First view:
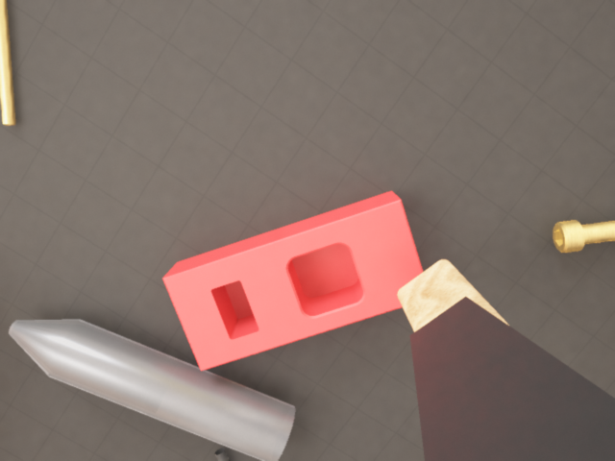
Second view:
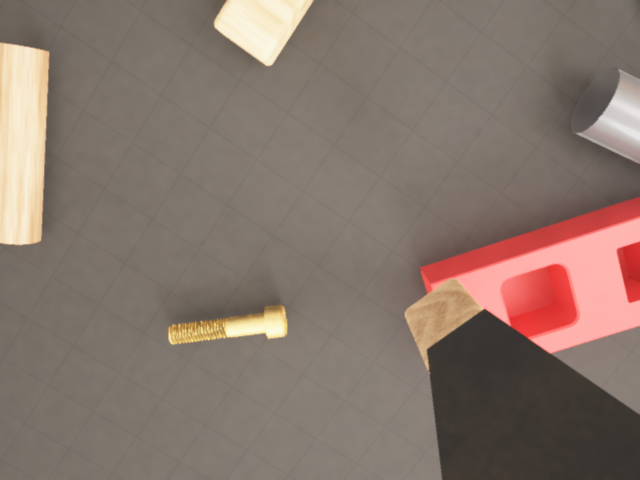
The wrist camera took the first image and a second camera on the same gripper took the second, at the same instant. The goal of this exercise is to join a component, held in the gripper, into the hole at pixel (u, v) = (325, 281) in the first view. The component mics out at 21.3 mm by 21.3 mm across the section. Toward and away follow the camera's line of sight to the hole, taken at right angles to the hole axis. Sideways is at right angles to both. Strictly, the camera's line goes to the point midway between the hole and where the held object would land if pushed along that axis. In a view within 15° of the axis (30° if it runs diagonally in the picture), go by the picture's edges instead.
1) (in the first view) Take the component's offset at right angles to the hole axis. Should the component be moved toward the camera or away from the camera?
toward the camera
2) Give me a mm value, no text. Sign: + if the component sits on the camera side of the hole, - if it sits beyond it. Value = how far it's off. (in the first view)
-15
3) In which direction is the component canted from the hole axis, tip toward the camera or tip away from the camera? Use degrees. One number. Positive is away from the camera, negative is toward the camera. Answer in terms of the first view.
-0.2
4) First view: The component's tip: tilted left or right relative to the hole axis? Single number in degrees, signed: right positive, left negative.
0.1
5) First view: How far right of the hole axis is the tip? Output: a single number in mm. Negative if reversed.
35
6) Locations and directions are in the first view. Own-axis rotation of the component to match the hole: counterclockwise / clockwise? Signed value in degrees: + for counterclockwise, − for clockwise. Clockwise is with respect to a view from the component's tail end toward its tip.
-19.1
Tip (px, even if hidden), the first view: [436, 297]
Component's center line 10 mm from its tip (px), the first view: [444, 307]
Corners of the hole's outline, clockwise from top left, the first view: [284, 261], [346, 241], [366, 300], [305, 319]
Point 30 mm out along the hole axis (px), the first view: [328, 310]
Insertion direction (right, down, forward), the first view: [0.00, -0.21, 0.98]
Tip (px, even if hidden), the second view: [445, 317]
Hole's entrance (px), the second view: [540, 302]
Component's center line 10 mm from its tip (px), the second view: [452, 328]
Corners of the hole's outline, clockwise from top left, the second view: [498, 282], [564, 261], [580, 322], [515, 342]
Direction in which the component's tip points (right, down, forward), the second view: [0.00, -0.21, 0.98]
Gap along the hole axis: 17 mm
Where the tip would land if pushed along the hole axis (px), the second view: [435, 301]
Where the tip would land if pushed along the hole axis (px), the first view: [426, 282]
